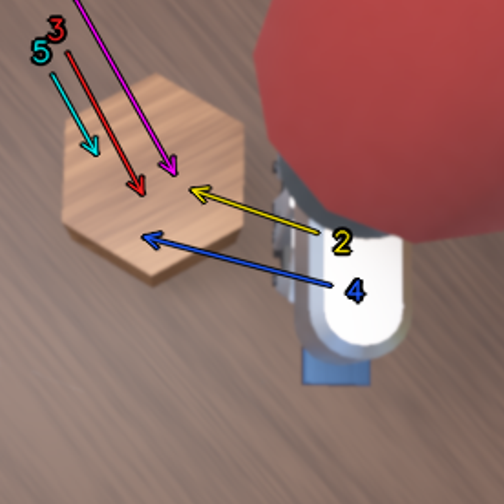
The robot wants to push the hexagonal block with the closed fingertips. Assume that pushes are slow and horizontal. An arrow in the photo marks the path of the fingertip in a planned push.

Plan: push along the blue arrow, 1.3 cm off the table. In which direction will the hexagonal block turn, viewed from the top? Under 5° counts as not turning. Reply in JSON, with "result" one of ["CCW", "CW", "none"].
{"result": "CW"}
